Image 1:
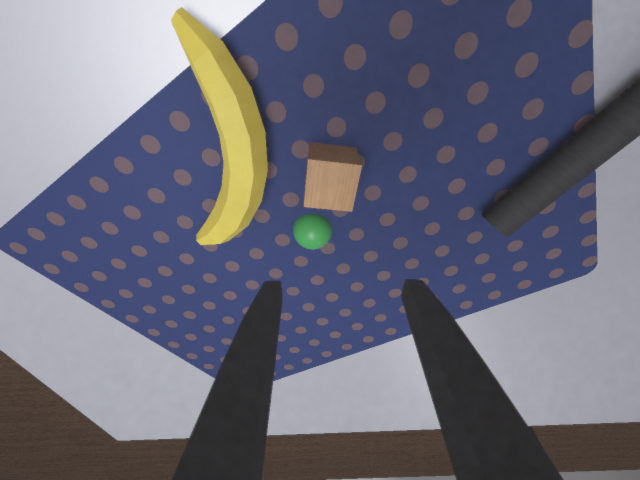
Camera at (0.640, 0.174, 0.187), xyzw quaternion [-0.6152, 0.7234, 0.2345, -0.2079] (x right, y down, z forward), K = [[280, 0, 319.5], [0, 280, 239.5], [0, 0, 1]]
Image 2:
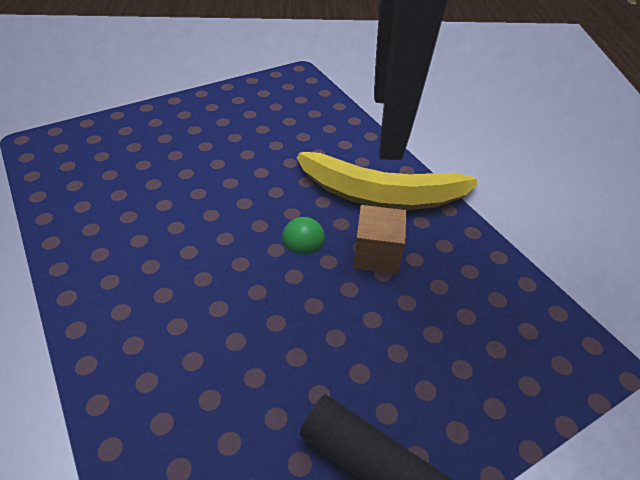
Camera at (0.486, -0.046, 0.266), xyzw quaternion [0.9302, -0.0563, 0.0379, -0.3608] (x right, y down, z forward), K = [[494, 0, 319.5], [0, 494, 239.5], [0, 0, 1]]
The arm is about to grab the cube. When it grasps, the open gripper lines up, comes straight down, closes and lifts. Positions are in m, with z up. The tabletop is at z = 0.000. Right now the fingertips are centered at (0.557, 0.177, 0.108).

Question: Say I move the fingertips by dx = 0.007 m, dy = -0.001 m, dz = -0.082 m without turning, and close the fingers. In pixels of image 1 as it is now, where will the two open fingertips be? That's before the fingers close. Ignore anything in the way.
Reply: (292, 183) and (371, 183)

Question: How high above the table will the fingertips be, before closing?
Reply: 0.026 m

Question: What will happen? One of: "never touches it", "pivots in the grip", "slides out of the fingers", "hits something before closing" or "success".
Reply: success
